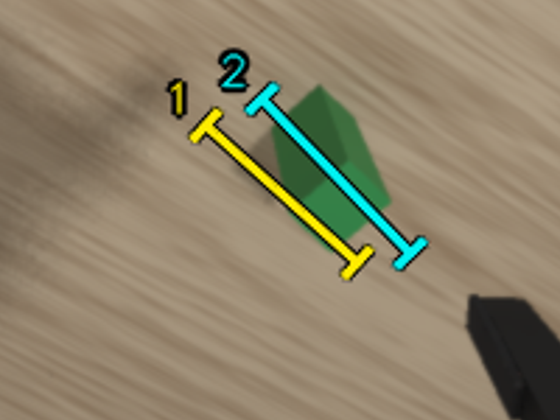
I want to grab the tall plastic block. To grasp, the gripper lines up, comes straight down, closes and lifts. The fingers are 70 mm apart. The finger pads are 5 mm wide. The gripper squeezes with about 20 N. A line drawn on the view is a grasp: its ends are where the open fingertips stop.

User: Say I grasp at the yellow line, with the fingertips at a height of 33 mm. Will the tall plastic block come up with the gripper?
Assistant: No.
